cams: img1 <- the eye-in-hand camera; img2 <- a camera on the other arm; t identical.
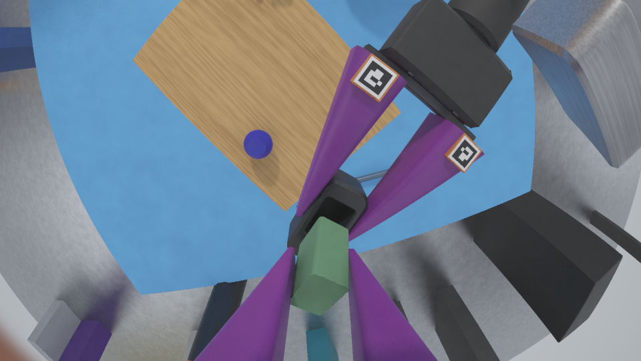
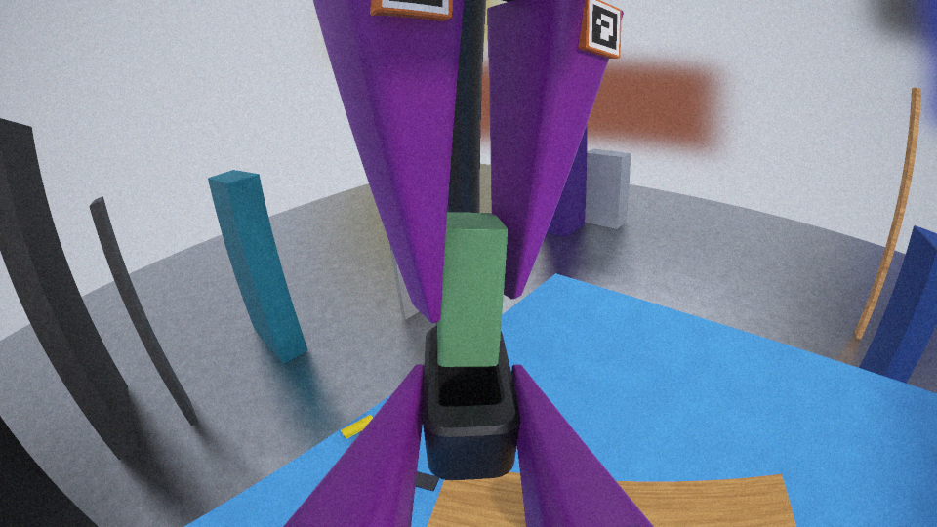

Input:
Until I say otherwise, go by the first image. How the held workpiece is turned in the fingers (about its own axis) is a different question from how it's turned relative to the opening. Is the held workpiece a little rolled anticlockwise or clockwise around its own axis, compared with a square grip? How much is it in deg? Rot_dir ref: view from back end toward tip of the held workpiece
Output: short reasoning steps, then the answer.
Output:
Across its tip, its midline runs from (309, 231) to (337, 245)
Square in the fingers, that would run from (307, 237) to (339, 239)
So it's rolled about 29° clockwise
=> clockwise, 29°

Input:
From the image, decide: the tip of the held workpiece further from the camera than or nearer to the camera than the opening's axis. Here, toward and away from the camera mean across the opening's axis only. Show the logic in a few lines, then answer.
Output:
The first image: tip at (323, 238), opening at (329, 222)
The second image: tip at (465, 345), opening at (467, 374)
Let g be the gap along the axis, d the offset away from the first image's camera, and s the offset to the right in the first image
s ≈ -4.8 mm
In the first image it looks 9.1 mm out along the axis: 0.5 g + 0.87 d + 0.03 s = 9.1
In the second image it looks 10.3 mm out along the axis: 0.74 g + 0.52 d - 0.43 s = 10.3
Solving: g = 6.1 mm, d = 7.1 mm
=> further

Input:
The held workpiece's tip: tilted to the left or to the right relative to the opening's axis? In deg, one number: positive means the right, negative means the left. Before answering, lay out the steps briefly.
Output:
Tip at (323, 238)
30 mm back along its center line: (319, 273)
If it were straight, that would be at (325, 269)
The difference has a component of 6.6 px to the left
At about 1.91 px/mm, that's 6.6 / 1.91 = 3.5 mm
Its back end leans asin(3.5 / 30) = 7° that way, so its tip points to the right
=> 7

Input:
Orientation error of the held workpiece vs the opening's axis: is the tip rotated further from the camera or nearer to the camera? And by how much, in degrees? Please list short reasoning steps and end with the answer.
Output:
Tip at (323, 238)
30 mm back along its center line: (319, 273)
If it were straight, that would be at (325, 269)
The difference has a component of 3.9 px further from the camera
At about 1.44 px/mm, that's 3.9 / 1.44 = 2.7 mm
Its back end leans asin(2.7 / 30) = 5° that way, so its tip points nearer to the camera
=> nearer, 5°

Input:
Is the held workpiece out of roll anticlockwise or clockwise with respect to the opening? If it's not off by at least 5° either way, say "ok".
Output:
ok
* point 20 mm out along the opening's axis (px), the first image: (332, 240)
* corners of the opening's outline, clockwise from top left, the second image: (437, 349), (492, 347), (502, 401), (438, 404)
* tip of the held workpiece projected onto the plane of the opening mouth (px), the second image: (465, 358)
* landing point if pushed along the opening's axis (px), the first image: (323, 233)
